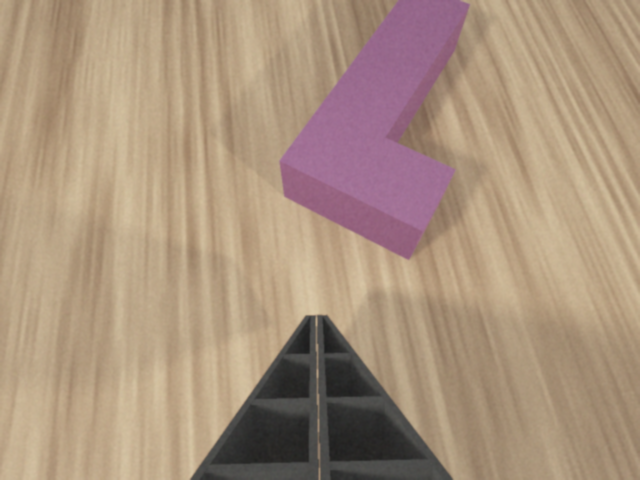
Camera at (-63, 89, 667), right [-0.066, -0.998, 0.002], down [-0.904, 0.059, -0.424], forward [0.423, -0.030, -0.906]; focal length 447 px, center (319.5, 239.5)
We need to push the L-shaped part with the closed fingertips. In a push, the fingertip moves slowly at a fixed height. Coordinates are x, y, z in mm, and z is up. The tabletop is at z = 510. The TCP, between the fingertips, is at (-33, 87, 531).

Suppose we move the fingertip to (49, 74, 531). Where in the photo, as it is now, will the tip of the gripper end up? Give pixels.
(338, 123)

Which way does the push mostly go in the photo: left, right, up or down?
up

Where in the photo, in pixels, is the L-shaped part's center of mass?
(383, 116)

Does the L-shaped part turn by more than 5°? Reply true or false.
true

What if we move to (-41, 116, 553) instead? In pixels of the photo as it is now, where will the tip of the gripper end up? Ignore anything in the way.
(202, 358)

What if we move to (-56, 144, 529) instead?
(119, 435)
